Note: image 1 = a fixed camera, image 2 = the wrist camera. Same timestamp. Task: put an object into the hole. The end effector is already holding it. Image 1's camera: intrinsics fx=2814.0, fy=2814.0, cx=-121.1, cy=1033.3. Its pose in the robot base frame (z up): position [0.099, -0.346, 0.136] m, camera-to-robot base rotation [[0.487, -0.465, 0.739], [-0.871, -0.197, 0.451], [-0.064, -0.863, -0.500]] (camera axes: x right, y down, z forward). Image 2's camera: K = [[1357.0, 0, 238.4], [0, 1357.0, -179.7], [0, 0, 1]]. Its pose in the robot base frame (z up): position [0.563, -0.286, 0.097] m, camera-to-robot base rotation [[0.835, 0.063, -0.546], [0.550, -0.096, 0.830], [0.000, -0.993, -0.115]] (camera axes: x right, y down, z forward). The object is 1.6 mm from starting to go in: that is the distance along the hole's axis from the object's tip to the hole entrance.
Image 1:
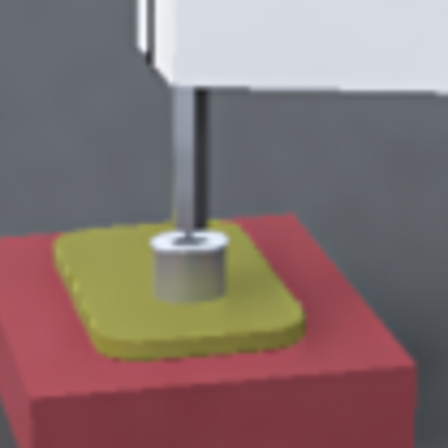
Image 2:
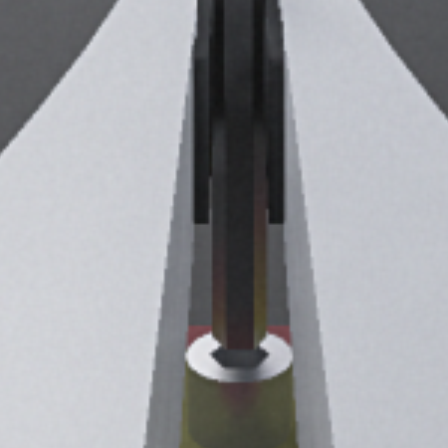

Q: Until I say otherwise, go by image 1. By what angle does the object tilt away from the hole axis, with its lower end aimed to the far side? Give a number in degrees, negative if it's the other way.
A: 0
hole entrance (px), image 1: (189, 240)
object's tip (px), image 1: (190, 230)
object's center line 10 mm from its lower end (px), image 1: (190, 162)
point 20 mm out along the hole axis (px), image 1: (188, 103)
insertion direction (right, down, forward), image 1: [0.06, 0.86, 0.50]
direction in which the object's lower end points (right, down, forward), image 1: [0.06, 0.86, 0.50]
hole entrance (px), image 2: (239, 354)
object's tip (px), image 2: (239, 340)
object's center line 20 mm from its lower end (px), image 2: (239, 157)
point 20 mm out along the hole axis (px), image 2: (239, 171)
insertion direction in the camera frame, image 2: [0.00, 0.99, 0.12]
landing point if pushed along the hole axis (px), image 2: (239, 355)
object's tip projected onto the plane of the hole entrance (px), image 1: (190, 240)
